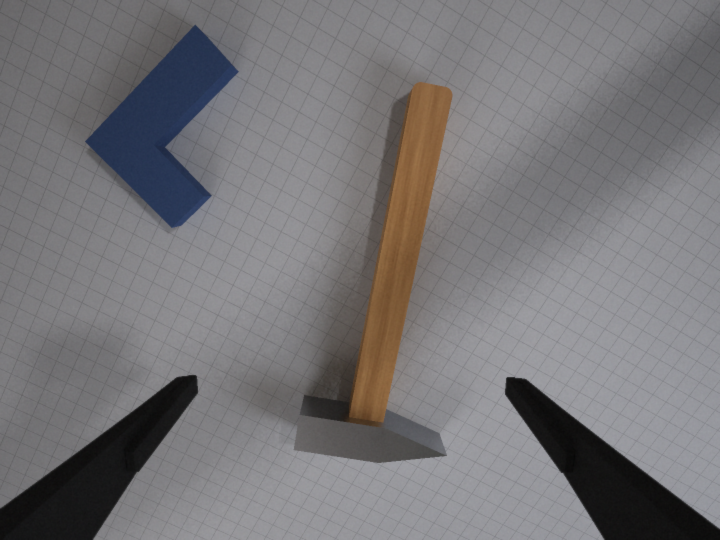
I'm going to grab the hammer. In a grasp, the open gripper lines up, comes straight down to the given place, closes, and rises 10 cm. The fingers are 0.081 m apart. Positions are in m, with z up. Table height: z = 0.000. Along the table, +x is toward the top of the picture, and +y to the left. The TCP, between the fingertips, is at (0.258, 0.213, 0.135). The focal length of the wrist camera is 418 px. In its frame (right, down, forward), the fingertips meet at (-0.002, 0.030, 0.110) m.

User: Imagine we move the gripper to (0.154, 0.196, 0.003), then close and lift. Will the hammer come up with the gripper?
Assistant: No.

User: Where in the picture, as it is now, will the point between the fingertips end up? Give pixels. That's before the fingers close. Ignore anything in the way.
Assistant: (380, 440)

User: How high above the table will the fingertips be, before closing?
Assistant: 0.003 m
